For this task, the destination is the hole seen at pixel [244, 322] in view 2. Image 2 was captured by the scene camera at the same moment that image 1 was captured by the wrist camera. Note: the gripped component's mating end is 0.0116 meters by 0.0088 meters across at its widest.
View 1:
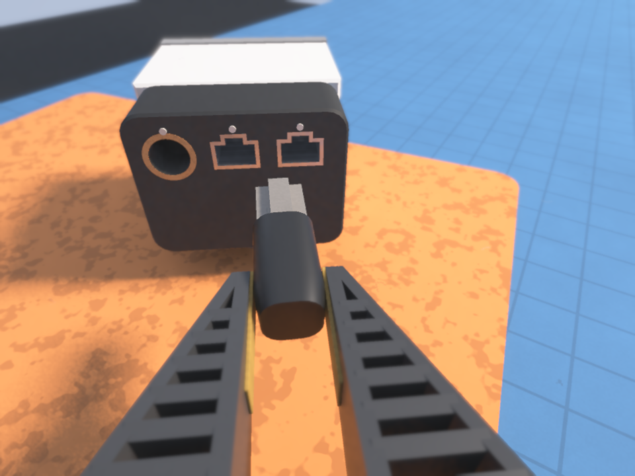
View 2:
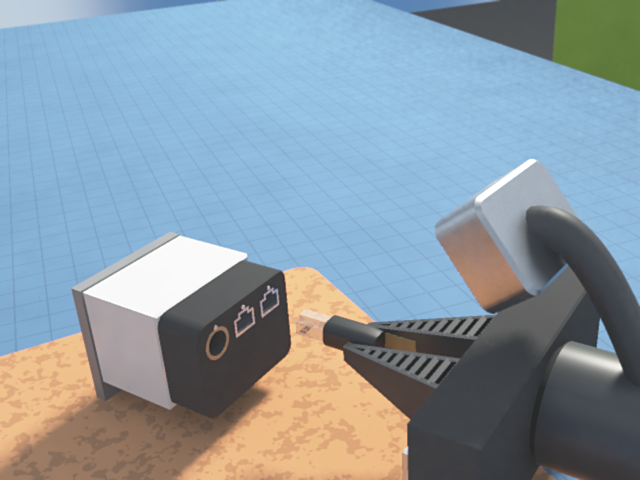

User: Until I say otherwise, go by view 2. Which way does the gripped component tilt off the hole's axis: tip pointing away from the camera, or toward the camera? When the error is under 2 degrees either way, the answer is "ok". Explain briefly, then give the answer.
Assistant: Tip at x=302, y=321
30 mm back along its center line: x=358, y=338
If it were straight, that would be at x=356, y=338
The difference has a component of 1.5 px away from the camera
At about 1.0 px/mm, that's 1.5 / 1.0 = 1.5 mm
Its tail end leans asin(1.5 / 30) = 3° that way, so its tip points toward the camera
=> toward
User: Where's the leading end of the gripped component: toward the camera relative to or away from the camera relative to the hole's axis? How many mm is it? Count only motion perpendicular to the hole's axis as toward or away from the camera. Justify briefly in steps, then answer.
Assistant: View 2: tip at x=302, y=321, hole at x=244, y=322
View 1: tip at x=279, y=195, hole at x=235, y=155
Let g be the gap along the axis, d the offset away from view 2's camera, and s the offset downward in view 2
s ≈ -8.6 mm
In view 2 it looks 25.5 mm out along the axis: 0.82 g + 0.57 d + 0.01 s = 25.5
In view 1 it looks 12.3 mm across the axis (right is positive): 0.9 d - 0.44 s = 12.3
Solving: g = 24.6 mm, d = 9.5 mm
=> away, 9.5 mm
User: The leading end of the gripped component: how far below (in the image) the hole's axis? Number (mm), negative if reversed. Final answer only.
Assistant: -8.6
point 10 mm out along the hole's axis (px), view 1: x=233, y=171
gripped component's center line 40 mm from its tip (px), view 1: x=292, y=318
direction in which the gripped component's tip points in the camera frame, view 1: [-0.13, -0.65, 0.75]
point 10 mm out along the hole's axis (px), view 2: x=261, y=327
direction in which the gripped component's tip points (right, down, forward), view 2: [-0.85, -0.21, 0.48]
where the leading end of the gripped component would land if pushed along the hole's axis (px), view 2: x=260, y=308
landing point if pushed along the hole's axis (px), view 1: x=277, y=151
